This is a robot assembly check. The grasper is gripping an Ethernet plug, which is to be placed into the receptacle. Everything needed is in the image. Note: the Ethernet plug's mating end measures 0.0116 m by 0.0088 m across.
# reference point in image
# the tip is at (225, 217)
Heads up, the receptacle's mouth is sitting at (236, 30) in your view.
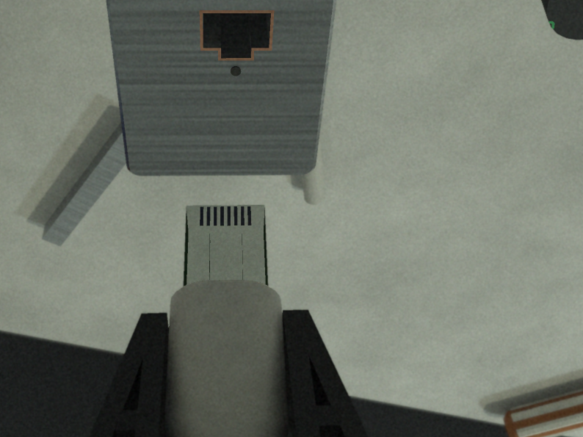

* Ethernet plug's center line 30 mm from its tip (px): (226, 403)
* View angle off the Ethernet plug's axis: 52°
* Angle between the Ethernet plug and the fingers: 8°
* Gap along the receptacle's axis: 41.3 mm
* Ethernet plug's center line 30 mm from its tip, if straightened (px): (229, 391)
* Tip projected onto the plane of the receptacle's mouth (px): (222, 60)
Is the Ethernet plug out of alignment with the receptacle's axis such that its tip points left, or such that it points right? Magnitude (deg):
Right, 1°
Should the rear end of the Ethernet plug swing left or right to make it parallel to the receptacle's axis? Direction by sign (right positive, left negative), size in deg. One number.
1
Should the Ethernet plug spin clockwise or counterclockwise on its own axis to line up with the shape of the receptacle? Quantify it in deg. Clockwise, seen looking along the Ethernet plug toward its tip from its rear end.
Clockwise, 1°
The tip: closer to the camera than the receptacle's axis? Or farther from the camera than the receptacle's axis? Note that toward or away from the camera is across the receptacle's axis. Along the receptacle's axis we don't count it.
Farther
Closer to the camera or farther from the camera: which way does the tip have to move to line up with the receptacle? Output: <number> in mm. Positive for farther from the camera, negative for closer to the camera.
-6.3
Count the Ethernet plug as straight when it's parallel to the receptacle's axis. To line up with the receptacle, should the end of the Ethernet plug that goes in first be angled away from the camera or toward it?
away
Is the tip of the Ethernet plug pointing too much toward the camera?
Yes
